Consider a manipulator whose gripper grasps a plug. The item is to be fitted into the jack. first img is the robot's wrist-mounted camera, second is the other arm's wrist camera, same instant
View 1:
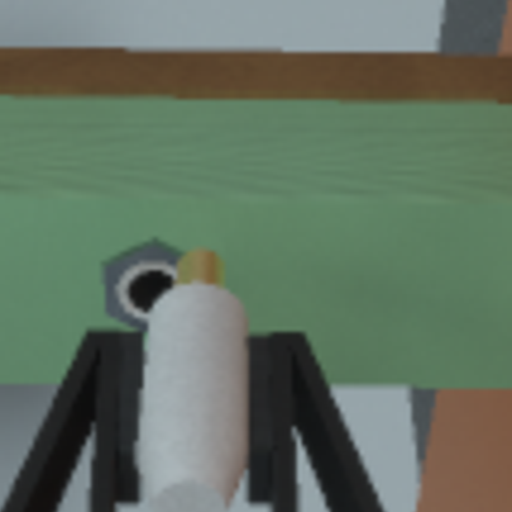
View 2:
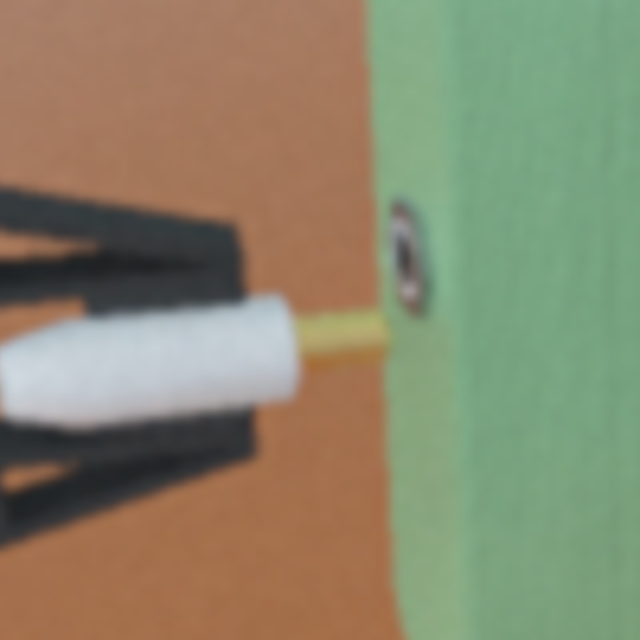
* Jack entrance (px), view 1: (154, 292)
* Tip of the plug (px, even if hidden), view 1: (201, 265)
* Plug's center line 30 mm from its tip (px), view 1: (192, 440)
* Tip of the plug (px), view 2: (387, 334)
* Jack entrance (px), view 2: (404, 258)
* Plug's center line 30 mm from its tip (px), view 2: (98, 370)
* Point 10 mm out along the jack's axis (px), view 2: (311, 271)
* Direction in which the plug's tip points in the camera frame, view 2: [0.97, -0.12, 0.23]
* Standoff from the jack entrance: 4.0 mm
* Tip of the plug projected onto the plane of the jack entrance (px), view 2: (425, 328)
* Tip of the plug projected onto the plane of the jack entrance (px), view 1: (201, 245)

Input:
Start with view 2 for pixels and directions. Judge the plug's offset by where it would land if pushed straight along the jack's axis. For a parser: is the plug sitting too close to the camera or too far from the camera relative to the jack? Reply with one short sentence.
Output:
It is too close to the camera.

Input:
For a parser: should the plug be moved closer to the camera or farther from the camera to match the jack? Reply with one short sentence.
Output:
It should be moved farther from the camera.

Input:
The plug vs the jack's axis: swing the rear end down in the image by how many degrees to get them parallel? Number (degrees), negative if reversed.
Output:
1

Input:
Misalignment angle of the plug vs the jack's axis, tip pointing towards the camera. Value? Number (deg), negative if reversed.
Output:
-1
